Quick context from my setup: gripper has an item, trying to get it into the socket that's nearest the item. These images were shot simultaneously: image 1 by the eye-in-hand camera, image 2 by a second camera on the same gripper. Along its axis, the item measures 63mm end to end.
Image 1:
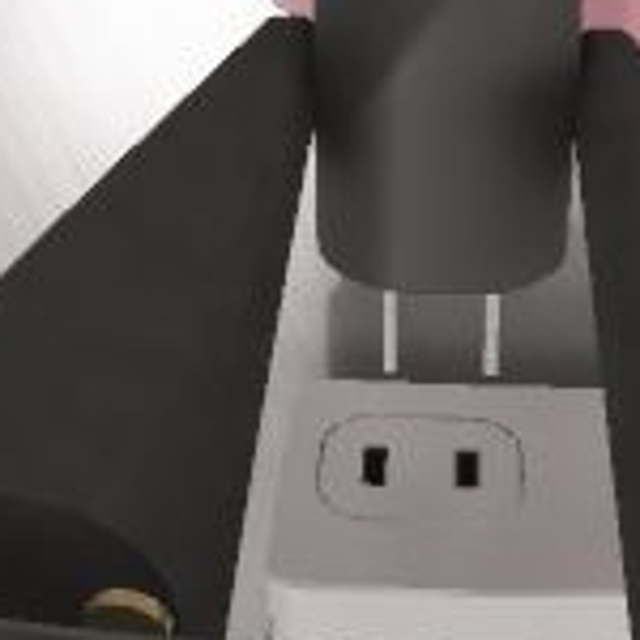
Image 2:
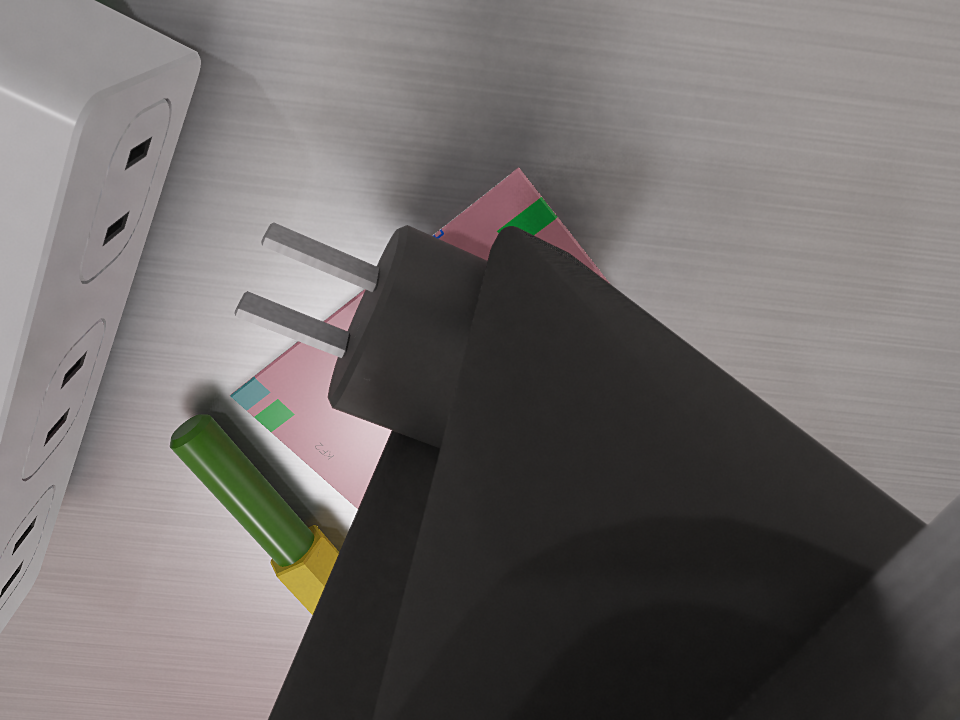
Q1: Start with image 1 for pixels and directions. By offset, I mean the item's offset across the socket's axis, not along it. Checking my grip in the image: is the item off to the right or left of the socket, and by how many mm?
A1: Right, 2.2 mm

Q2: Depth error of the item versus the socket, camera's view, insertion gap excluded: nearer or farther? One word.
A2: nearer

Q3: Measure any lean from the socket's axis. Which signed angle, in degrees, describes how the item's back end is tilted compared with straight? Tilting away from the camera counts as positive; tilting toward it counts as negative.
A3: +3°
